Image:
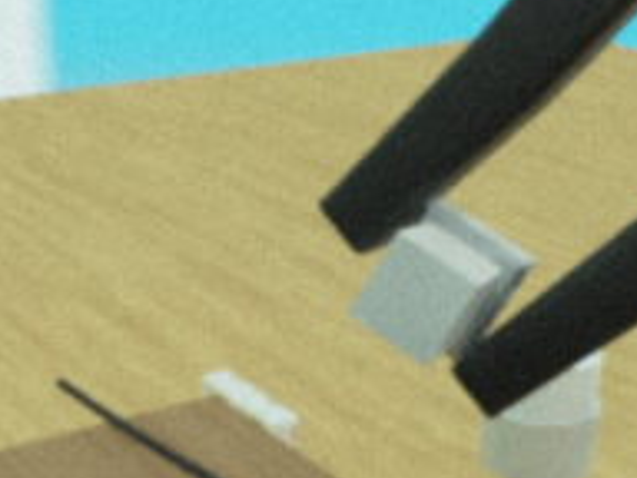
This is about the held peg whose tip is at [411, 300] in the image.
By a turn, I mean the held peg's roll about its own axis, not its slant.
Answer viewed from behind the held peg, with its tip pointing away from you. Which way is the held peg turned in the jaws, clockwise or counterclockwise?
Clockwise
